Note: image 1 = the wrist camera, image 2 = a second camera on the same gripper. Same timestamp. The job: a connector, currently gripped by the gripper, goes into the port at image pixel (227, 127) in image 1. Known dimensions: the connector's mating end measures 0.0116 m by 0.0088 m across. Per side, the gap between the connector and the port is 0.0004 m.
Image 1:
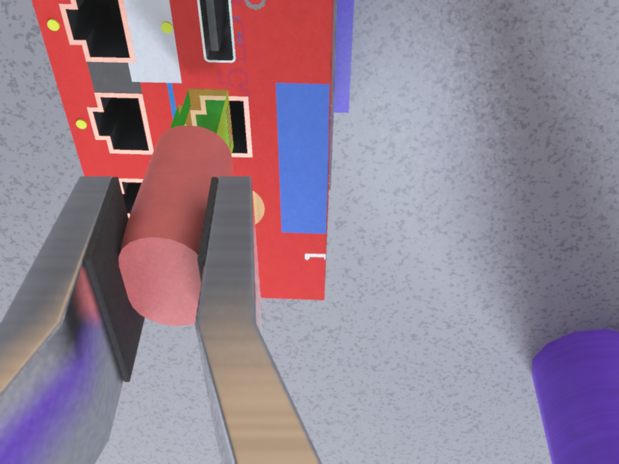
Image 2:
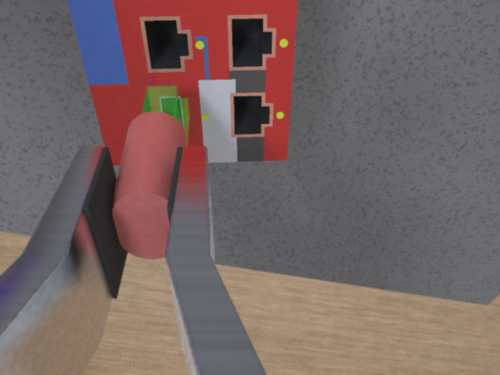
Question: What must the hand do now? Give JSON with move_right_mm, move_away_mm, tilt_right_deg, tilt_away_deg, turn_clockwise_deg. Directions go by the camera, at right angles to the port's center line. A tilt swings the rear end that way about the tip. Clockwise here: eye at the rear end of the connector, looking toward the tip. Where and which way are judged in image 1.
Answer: {"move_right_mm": 3.1, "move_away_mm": 9.3, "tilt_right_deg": 0, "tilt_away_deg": 0, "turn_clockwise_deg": 0}
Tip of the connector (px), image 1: [211, 117]
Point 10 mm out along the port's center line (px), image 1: [219, 158]
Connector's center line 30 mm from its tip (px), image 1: [178, 238]
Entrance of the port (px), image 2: [163, 45]
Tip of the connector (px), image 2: [165, 107]
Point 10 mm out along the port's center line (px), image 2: [159, 66]
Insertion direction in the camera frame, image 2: [-0.05, -0.68, 0.73]
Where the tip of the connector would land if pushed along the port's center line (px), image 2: [168, 81]
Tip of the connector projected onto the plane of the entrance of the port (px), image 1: [221, 83]
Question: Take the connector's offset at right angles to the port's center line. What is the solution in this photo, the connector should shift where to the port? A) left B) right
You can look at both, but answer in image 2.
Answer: A
